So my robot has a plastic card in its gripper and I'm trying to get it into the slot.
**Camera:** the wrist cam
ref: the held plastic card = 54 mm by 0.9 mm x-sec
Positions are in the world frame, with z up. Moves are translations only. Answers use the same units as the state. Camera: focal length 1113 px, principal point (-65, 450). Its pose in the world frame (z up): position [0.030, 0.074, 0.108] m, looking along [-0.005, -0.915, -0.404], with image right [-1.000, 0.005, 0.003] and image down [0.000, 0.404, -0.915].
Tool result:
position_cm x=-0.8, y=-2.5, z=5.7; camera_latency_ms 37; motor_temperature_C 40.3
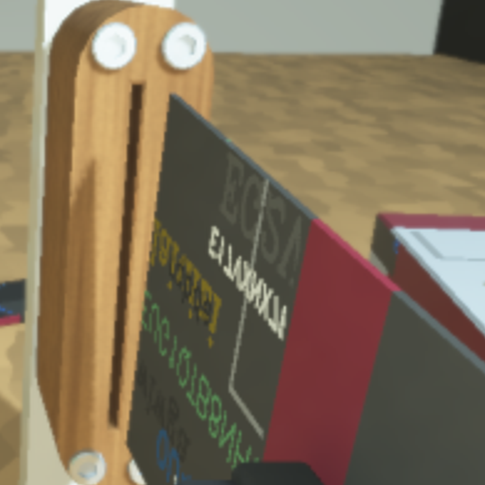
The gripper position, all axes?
x=-0.8, y=-2.5, z=5.7

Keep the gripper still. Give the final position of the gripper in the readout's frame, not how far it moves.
x=-0.8, y=-2.5, z=5.7
